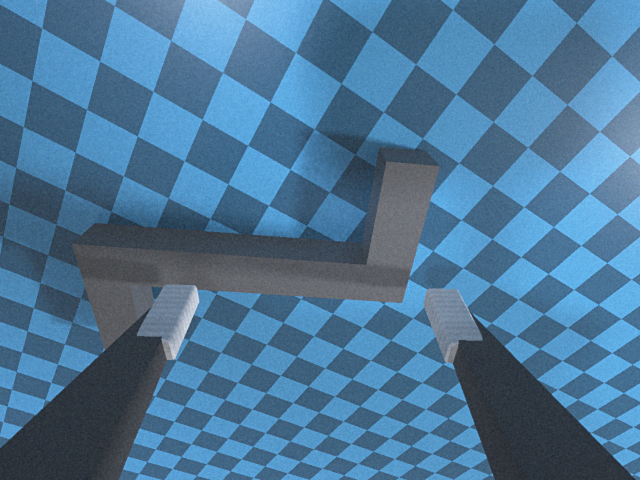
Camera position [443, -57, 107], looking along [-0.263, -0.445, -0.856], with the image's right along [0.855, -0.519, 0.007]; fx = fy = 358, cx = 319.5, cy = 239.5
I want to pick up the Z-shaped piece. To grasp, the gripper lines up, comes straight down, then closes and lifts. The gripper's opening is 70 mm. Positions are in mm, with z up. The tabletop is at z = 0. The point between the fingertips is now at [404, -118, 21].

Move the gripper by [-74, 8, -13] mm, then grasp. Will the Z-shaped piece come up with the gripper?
Yes.
